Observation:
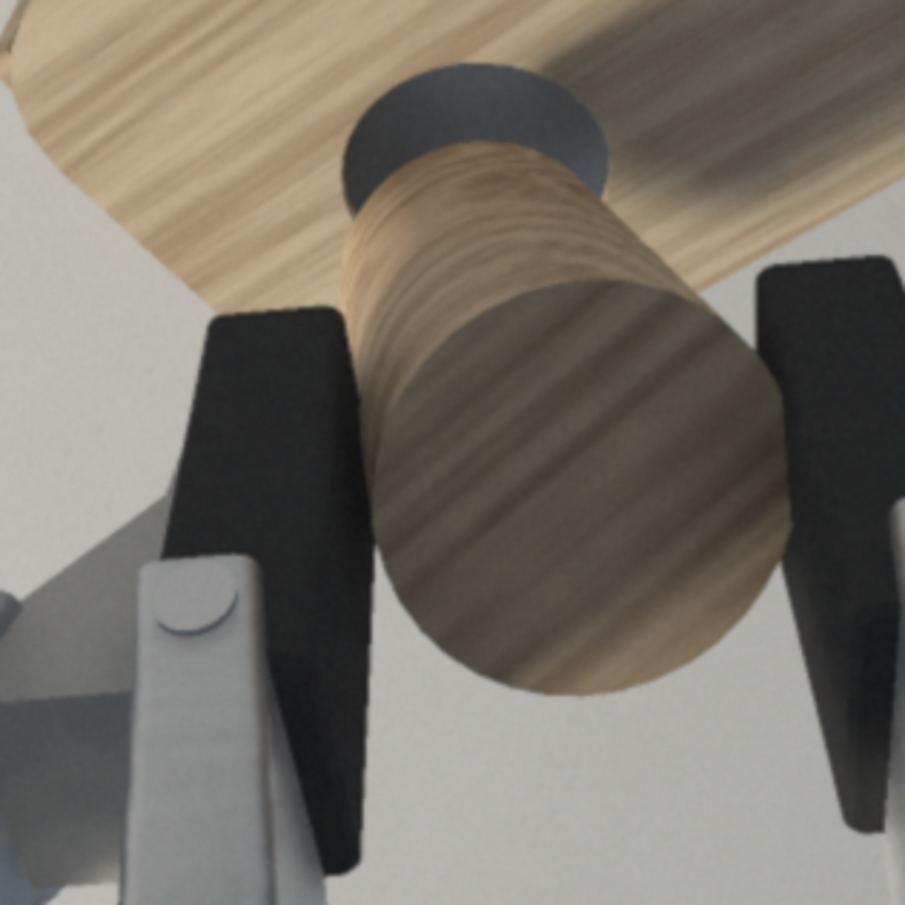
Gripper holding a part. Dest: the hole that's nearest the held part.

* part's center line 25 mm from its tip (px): (523, 362)
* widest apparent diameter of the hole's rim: 270 px
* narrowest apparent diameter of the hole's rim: 220 px
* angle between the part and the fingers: 25°
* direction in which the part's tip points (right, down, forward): [-0.13, -0.12, 0.98]
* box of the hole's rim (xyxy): [341, 62, 610, 283]

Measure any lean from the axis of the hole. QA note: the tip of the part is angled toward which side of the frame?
Left

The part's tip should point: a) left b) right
b
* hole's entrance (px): (476, 178)
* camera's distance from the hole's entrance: 15.6 cm
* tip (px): (481, 281)
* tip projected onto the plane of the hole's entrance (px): (478, 196)

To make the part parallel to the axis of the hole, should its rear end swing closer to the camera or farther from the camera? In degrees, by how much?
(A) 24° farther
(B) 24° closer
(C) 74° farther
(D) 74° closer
A

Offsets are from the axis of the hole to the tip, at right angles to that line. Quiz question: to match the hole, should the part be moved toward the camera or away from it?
Toward it

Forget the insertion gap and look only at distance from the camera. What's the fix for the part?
Move it toward the camera.
